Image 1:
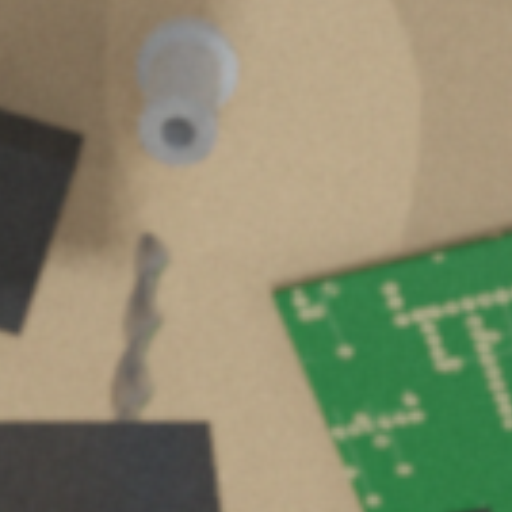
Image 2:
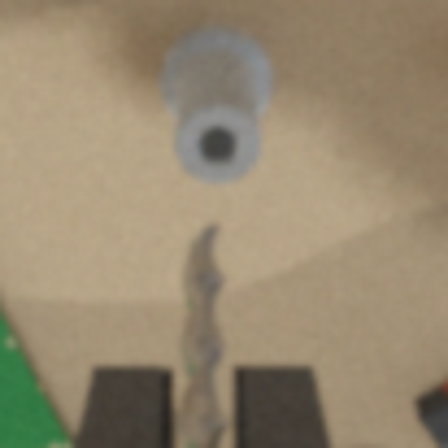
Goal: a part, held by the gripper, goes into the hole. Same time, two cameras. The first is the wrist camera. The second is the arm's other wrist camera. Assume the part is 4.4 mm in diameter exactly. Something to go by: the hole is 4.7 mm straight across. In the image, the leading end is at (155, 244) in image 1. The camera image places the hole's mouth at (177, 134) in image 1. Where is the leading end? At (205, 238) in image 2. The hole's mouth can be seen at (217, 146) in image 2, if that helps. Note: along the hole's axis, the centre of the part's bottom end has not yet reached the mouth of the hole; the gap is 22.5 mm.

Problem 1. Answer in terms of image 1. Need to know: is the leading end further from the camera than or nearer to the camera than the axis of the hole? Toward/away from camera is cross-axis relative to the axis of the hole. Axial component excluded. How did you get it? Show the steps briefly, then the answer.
Image 1: leading end at (155, 244), hole at (177, 134)
Image 2: leading end at (205, 238), hole at (217, 146)
Let g be the gap along the axis, d the offset away from image 1's camera, and s the offset to the right in image 1
s ≈ -0.7 mm
In image 1 it looks 12.8 mm out along the axis: 0.51 g + 0.86 d = 12.8
In image 2 it looks -1.4 mm across the axis (right is positive): -0.99 d - 0.11 s = -1.4
Solving: g = 22.6 mm, d = 1.5 mm
=> further
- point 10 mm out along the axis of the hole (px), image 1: (171, 175)
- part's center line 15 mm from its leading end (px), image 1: (142, 328)
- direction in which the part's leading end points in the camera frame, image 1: [0.13, -0.41, 0.90]
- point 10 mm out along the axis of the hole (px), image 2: (218, 187)
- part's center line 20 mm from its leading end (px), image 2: (204, 351)
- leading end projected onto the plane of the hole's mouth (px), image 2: (205, 140)
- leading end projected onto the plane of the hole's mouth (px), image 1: (170, 143)
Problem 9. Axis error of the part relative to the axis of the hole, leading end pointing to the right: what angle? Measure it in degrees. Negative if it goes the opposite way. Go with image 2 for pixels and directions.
0
